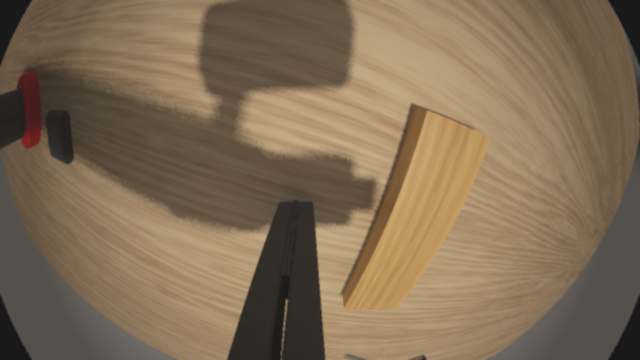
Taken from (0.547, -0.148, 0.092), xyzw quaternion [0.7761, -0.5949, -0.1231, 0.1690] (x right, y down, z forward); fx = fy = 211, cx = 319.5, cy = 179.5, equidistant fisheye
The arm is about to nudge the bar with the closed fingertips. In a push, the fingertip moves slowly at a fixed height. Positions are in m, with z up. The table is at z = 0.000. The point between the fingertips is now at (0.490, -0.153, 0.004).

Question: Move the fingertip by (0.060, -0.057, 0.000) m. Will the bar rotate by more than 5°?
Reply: Yes
